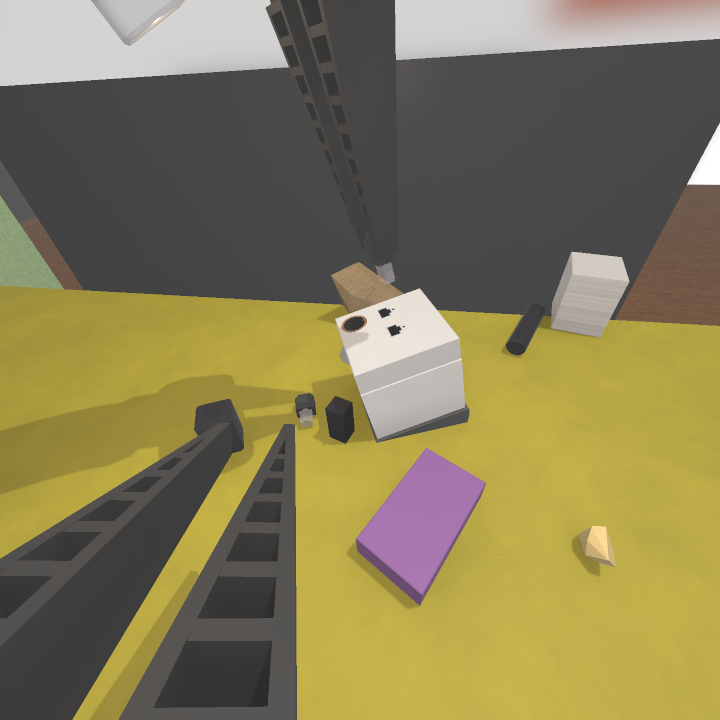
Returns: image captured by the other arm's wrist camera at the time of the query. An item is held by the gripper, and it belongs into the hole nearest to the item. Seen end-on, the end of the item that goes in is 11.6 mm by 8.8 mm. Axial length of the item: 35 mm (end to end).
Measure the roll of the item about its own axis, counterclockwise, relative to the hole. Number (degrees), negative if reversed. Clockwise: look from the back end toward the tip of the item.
13
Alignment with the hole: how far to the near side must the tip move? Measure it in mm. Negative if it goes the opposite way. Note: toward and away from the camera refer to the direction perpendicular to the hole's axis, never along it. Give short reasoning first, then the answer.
Tip at [387, 281], hole at [393, 330]
Gap along the axis ≈ 44.5 mm
Pushed straight in, it lands at [398, 328]
Its miss has a component of 0.6 px to the far side
Scale that way ≈ 0.77 px/mm
Offset = 0.6 / 0.77 = 0.8 mm
Answer: 0.8
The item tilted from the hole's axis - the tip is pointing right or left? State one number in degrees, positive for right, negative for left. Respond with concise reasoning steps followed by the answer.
Tip at [387, 281]
10 mm back along its center line: [383, 268]
If it were straight, that would be at [384, 268]
The difference has a component of 0.4 px left
At about 1.44 px/mm, that's 0.4 / 1.44 = 0.3 mm
Its back end leans asin(0.3 / 10) = 2° that way, so its tip points right
Answer: 2
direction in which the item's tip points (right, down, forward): [0.28, 0.80, 0.53]
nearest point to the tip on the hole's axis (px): [382, 283]
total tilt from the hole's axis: 9°
